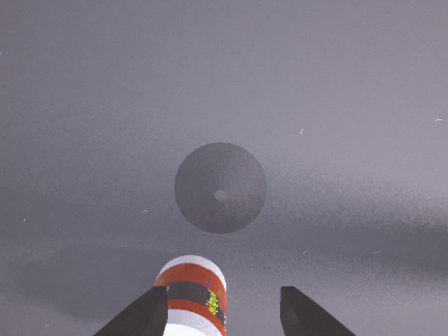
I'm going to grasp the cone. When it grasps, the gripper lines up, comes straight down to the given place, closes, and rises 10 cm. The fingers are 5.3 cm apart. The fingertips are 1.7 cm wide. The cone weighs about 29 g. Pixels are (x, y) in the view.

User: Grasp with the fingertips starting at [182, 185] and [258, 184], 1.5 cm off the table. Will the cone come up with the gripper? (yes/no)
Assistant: no
